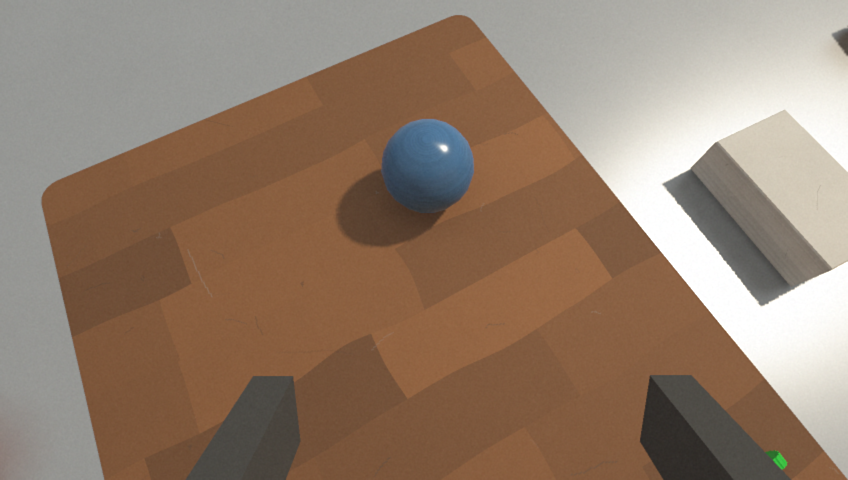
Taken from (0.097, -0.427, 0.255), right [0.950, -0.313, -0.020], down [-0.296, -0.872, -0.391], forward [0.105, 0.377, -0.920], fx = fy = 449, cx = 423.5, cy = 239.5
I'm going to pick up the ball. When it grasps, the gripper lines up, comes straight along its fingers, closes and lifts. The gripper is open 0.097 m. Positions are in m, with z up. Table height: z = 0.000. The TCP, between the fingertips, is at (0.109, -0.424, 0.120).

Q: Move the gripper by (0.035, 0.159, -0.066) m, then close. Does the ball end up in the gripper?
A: No.

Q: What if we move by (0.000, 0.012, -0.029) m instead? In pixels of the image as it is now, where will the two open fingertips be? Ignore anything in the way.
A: (314, 377) and (589, 376)

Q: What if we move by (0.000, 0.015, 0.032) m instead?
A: (246, 336) and (671, 334)
